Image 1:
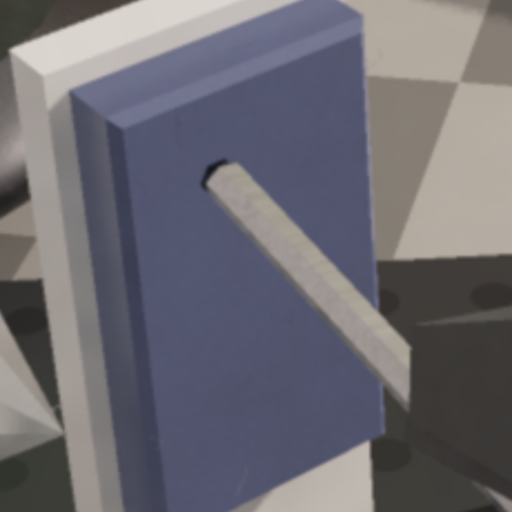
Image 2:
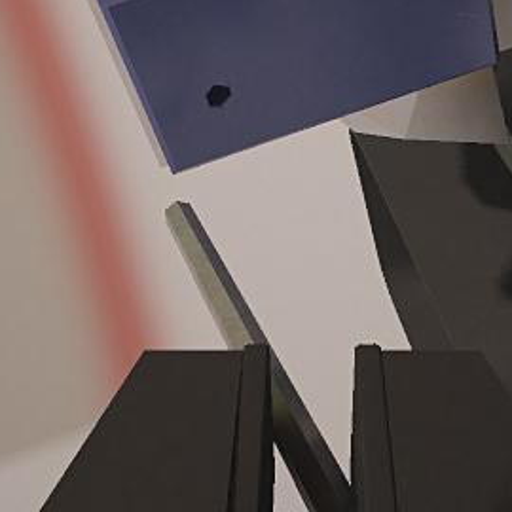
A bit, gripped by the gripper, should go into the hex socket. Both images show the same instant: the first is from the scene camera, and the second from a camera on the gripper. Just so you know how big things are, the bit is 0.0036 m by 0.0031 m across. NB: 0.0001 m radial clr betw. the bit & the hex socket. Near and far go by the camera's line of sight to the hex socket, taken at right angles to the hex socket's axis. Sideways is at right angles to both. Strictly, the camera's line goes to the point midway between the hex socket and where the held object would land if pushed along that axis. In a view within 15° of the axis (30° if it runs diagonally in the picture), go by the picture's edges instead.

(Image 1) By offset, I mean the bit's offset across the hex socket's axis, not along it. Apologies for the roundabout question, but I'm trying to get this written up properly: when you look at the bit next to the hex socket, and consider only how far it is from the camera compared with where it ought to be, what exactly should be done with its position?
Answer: Move it farther from the camera
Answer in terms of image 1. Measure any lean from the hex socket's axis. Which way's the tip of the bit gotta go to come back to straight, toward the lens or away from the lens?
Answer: Away
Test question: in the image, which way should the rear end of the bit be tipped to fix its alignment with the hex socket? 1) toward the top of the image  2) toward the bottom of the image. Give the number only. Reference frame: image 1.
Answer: 1
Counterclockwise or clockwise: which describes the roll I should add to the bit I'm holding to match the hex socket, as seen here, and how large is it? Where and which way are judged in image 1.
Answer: Counterclockwise, 14°.
